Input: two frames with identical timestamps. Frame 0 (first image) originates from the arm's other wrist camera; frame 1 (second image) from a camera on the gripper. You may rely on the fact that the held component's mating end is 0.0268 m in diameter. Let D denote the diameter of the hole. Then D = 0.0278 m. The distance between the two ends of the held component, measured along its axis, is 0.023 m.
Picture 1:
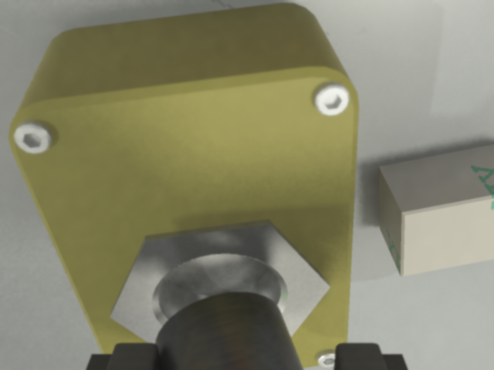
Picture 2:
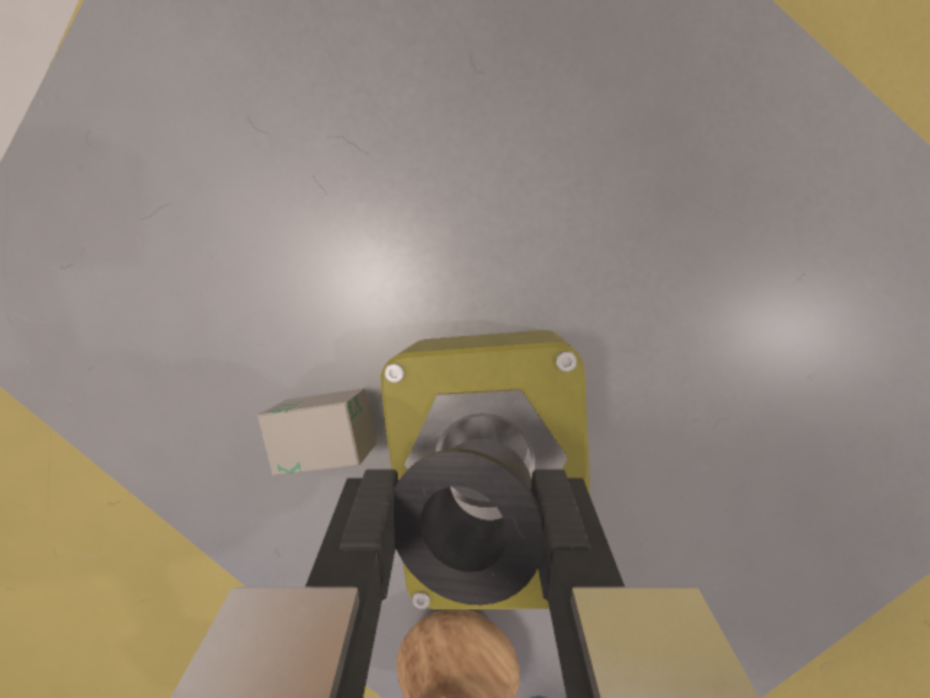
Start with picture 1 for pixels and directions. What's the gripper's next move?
Tilt the held component's rear end 10° to the left and 3° toward the viewer, pivoting on its leading end. Move the held component 0.0006 m to the right and 0.0022 m away from the viewer. Then slide it straight in.

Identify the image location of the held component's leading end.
(220, 334)

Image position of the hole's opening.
(220, 302)

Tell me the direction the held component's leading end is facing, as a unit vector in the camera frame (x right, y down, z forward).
[-0.27, -0.63, 0.73]

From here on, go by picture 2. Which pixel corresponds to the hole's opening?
(484, 461)

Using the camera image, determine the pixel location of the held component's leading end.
(484, 485)

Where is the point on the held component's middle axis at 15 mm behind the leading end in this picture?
(471, 511)

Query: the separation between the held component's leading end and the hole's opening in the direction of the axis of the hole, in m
0.0102

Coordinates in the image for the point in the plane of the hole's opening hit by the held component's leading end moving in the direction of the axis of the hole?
(486, 468)

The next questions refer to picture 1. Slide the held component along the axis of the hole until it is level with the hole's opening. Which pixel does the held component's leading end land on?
(217, 295)
